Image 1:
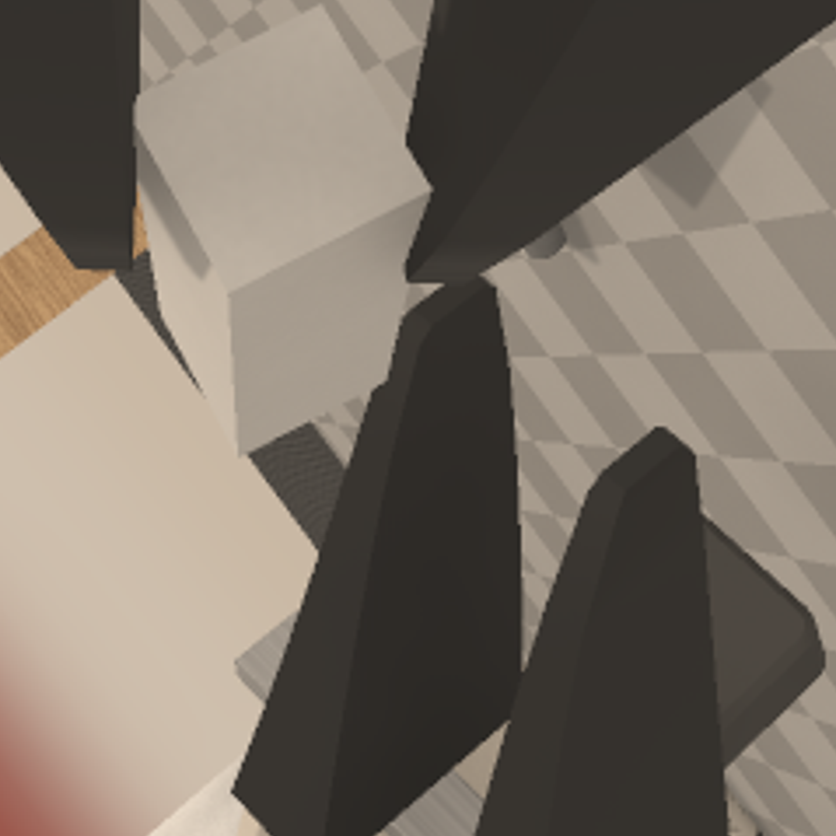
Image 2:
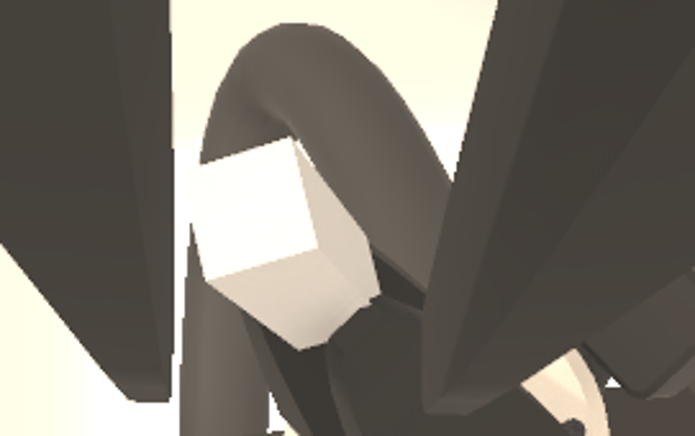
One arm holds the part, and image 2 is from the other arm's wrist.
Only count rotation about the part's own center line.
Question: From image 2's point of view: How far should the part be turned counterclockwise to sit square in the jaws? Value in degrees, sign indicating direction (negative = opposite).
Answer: 30

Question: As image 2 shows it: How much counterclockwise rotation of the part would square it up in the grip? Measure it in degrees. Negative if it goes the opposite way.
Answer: 30

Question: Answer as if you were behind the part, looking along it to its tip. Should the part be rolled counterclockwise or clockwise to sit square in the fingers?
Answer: Clockwise
